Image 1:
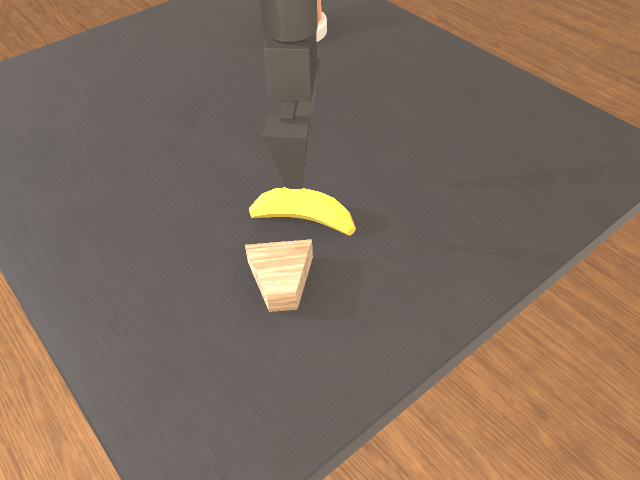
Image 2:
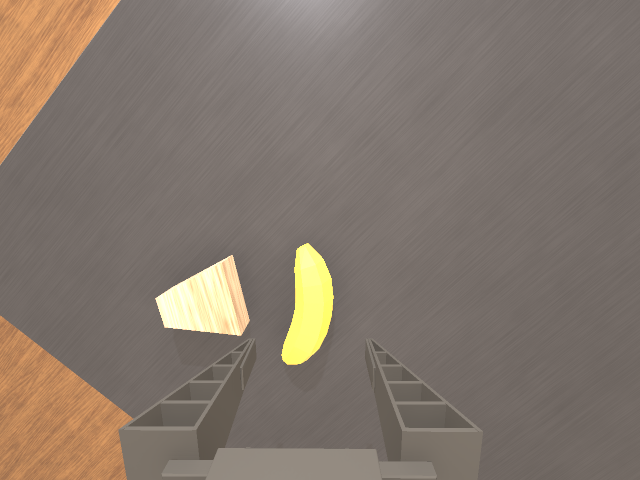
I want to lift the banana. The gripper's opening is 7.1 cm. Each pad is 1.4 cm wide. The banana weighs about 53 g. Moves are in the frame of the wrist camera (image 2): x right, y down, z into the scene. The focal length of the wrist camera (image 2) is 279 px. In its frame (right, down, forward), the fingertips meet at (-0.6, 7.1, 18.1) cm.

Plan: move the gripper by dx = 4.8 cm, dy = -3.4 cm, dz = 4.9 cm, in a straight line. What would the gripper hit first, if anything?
The banana

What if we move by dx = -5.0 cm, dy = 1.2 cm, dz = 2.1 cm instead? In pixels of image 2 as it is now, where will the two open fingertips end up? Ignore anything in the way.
(193, 354) and (290, 354)

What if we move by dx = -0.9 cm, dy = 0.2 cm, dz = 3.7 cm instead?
(255, 332) and (345, 332)

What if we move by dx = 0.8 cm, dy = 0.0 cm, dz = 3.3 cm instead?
(275, 331) and (368, 331)

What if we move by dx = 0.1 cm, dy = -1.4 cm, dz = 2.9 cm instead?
(265, 315) and (359, 315)
